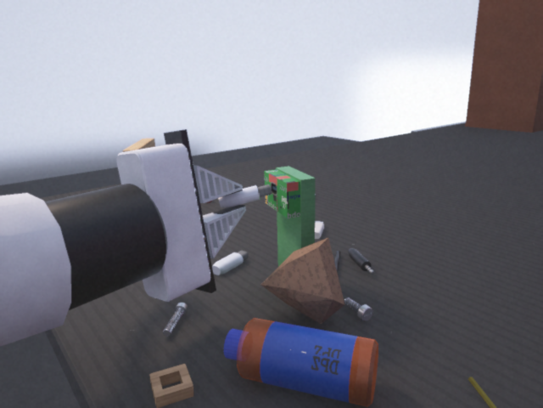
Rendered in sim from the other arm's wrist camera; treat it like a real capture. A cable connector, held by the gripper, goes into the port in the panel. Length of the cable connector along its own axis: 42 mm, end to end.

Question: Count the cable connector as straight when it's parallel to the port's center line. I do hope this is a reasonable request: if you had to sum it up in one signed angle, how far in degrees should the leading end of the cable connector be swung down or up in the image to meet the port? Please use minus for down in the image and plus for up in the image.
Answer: -6°
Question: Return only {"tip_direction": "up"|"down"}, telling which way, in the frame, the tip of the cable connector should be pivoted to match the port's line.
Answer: {"tip_direction": "down"}
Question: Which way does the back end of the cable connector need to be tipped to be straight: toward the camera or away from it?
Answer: The back end needs to be tipped toward the camera.
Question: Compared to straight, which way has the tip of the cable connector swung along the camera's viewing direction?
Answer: Toward the camera
